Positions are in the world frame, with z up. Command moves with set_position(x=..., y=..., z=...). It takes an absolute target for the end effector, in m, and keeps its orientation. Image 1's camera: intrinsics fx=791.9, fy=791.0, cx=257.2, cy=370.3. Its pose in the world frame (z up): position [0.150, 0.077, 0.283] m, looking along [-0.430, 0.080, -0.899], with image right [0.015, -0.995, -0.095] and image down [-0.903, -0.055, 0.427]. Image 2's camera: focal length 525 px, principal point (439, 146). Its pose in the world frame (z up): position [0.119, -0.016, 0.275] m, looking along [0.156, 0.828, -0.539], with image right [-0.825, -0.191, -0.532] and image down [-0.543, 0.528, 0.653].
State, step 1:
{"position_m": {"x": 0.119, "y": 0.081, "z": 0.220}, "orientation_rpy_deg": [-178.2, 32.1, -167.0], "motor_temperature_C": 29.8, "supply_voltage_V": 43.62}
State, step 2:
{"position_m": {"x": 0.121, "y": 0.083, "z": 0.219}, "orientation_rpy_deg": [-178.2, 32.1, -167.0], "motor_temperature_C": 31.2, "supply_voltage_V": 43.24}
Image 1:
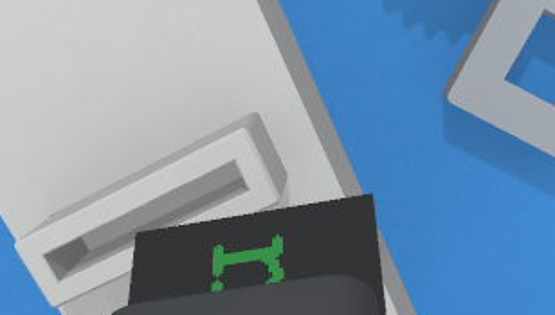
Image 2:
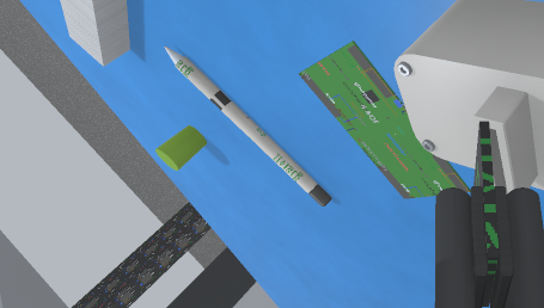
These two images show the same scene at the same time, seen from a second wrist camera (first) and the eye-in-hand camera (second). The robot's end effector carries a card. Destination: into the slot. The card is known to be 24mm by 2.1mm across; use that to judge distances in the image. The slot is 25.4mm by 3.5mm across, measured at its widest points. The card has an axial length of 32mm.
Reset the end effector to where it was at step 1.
set_position(x=0.119, y=0.081, z=0.220)
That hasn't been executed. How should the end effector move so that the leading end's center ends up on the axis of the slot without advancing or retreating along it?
set_position(x=0.117, y=0.097, z=0.219)
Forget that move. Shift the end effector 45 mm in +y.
set_position(x=0.121, y=0.128, z=0.219)
